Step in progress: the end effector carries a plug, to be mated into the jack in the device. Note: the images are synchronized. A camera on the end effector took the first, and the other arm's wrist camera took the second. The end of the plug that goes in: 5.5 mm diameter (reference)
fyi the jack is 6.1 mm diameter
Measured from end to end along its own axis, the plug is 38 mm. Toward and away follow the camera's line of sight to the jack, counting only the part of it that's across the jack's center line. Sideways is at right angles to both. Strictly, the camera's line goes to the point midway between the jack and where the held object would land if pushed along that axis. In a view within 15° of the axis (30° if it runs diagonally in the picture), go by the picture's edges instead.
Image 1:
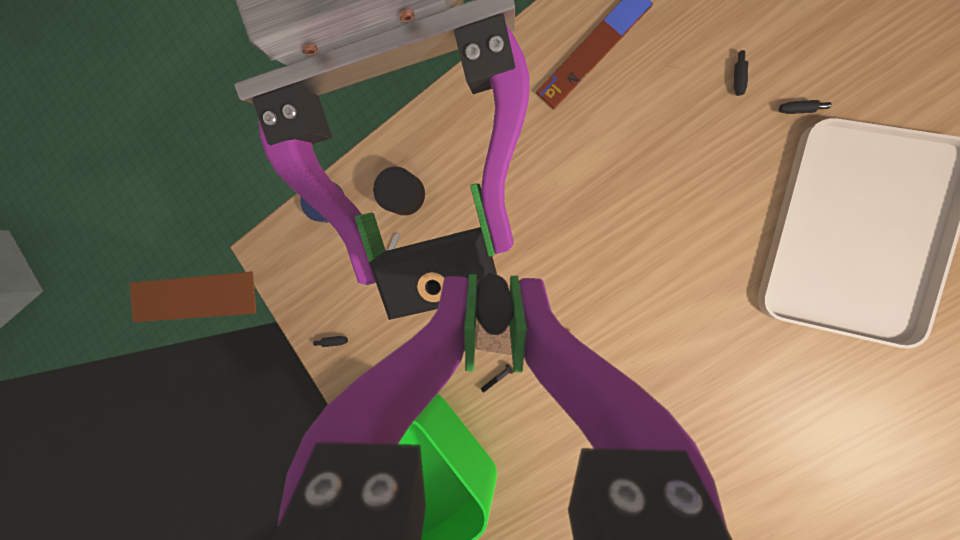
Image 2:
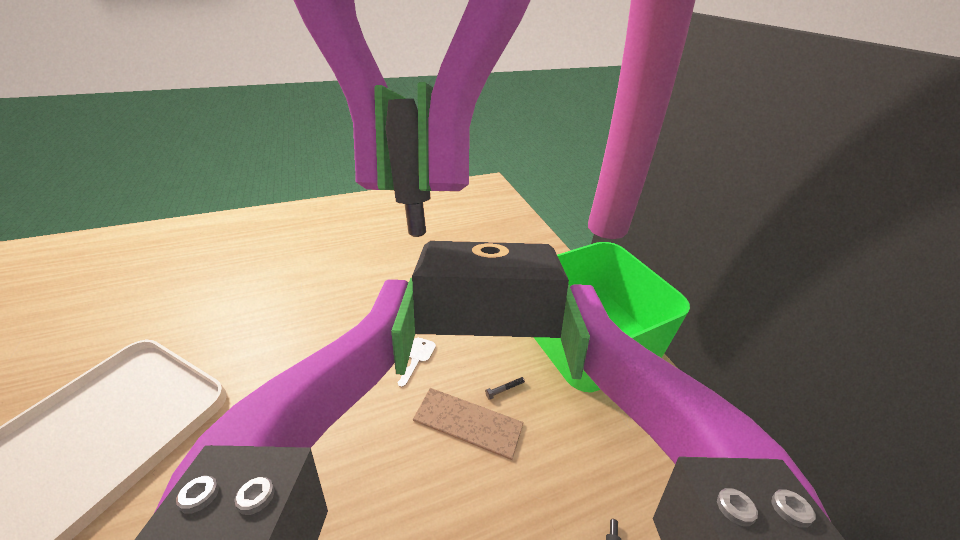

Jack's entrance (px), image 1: [432, 287]
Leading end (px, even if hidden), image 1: [492, 279]
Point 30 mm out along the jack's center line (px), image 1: [411, 319]
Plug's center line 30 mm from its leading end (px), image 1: [494, 311]
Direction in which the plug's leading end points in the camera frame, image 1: [0.01, -0.26, 0.96]
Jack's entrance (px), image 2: [490, 250]
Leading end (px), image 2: [417, 235]
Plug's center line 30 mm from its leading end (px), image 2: [405, 130]
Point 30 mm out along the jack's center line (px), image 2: [494, 149]
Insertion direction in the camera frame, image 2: [-0.03, 0.91, 0.42]
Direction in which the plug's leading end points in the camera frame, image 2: [0.05, 0.91, 0.41]
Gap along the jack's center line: 4.0 mm
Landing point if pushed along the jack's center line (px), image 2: [418, 247]
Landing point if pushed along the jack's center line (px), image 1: [492, 276]
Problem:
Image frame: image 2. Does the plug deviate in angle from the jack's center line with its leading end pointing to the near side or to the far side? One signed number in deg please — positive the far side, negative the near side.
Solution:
-1.1
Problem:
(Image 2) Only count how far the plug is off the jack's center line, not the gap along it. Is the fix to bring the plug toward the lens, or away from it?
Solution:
Toward the lens, 2.6 mm.
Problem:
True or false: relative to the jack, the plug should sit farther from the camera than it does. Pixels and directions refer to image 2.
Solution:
False
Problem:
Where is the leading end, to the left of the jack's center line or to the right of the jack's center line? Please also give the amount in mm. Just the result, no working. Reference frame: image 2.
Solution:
Left, 22.3 mm
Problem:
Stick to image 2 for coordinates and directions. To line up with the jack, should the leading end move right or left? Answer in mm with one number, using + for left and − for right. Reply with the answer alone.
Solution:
-22.3
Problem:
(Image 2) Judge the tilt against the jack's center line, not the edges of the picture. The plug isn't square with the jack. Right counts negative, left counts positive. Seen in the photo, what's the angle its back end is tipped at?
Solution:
4.2°
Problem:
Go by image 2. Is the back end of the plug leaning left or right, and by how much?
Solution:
Left, 4.2°
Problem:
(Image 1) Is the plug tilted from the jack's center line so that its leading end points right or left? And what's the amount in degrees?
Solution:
Left, 3.8°
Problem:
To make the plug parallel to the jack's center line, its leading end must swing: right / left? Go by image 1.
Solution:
Right
